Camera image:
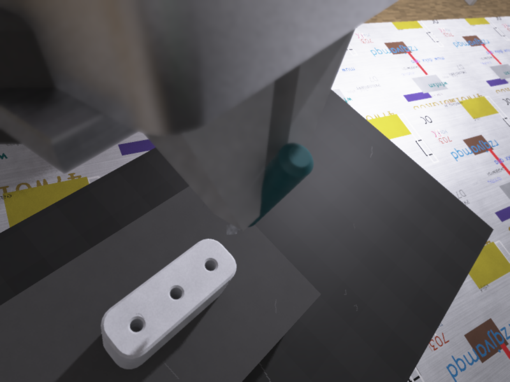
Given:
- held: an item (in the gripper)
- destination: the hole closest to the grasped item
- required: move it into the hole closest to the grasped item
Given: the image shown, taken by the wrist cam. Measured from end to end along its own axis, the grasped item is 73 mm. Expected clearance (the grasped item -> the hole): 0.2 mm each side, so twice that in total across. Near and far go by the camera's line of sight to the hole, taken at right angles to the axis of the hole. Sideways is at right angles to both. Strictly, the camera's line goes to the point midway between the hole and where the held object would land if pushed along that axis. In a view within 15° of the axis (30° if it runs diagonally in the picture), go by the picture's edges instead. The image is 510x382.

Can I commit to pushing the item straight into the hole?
Not yet. Swing the item's tail end 5.7° left and 7.5° to the far side, pivoting on its tip. Then slide it straight in.
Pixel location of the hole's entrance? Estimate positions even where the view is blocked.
(210, 264)
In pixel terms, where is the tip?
(227, 233)
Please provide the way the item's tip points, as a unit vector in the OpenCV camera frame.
[-0.32, 0.38, 0.87]
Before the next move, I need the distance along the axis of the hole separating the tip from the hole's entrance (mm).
36.2 mm
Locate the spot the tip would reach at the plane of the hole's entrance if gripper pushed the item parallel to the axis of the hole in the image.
(211, 265)
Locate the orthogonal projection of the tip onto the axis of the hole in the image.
(227, 233)
